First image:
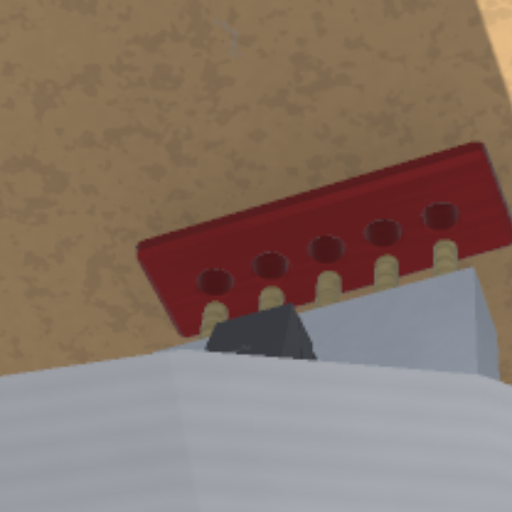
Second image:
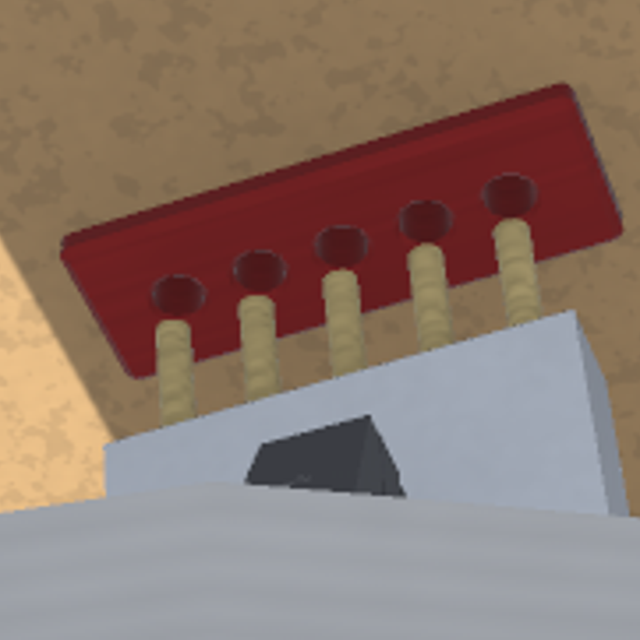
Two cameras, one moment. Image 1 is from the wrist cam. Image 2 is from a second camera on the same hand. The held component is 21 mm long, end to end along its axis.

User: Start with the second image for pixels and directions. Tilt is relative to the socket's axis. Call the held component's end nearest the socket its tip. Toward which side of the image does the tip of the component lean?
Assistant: Left

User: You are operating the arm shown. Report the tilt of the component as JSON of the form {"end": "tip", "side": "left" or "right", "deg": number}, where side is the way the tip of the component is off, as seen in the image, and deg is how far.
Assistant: {"end": "tip", "side": "left", "deg": 4.1}

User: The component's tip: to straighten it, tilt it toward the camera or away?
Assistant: Away, by 9.6°.

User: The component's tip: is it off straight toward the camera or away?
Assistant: Toward, by 9.6°.
